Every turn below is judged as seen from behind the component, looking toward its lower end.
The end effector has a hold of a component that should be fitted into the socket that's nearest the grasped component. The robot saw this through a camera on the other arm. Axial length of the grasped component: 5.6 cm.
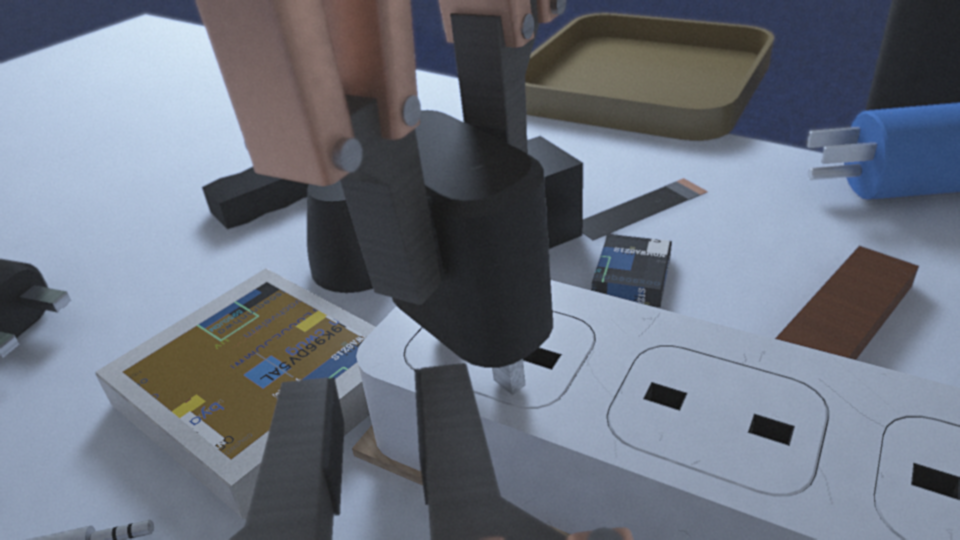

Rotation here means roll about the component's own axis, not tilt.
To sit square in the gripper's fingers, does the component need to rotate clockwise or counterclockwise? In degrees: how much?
Counterclockwise, 21°
